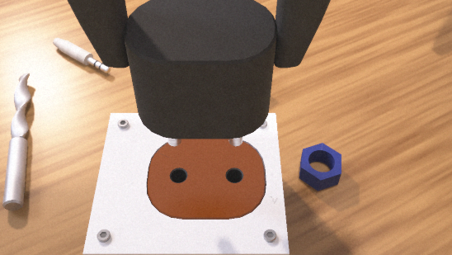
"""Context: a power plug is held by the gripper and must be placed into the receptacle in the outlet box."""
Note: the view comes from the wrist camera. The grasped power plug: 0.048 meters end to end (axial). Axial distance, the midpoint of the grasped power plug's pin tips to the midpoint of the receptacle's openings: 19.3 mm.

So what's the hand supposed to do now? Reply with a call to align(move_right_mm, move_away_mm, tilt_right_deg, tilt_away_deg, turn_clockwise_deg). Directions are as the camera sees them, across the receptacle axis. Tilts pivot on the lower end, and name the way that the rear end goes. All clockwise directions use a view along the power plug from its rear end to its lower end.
align(0.0, 0.0, 0, 0, 0)
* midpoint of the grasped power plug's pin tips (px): [205, 141]
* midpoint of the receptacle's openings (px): [206, 175]
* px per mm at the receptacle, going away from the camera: 2.5
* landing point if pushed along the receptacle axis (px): [206, 175]
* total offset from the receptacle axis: 0.0 mm
